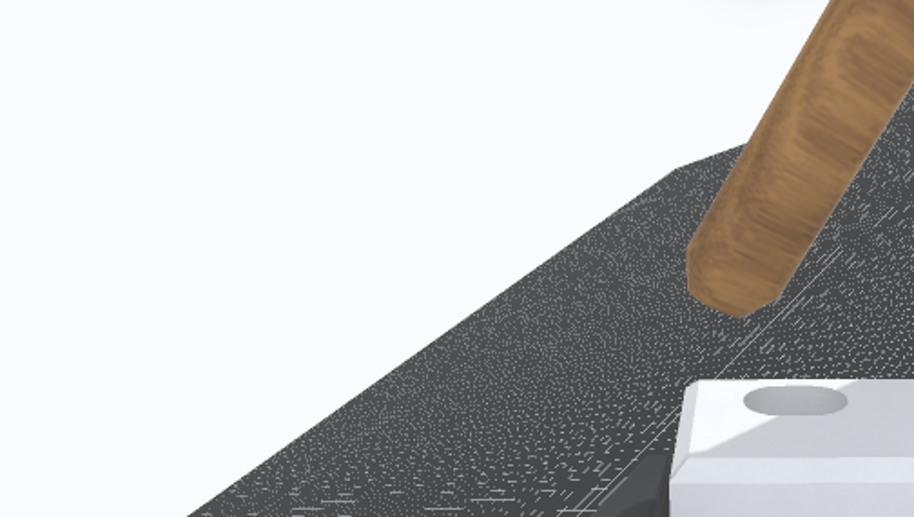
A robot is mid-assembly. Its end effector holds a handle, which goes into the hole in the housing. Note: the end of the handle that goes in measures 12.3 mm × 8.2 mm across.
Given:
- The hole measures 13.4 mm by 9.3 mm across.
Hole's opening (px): [795, 400]
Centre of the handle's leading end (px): [715, 302]
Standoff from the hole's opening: 1.6 cm
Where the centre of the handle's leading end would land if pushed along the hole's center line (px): [718, 432]
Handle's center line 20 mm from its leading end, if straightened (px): [711, 120]
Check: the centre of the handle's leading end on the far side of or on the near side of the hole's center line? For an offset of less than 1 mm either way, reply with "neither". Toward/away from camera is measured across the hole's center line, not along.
Near side
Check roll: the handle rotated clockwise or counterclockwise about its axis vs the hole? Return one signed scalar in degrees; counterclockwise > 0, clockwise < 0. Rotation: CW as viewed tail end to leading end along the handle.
26
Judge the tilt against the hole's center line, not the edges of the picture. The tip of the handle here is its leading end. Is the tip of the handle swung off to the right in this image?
No.
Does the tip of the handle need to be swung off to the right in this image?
Yes.
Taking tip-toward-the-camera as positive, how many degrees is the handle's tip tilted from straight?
3 degrees
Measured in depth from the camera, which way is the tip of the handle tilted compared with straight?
Toward the camera
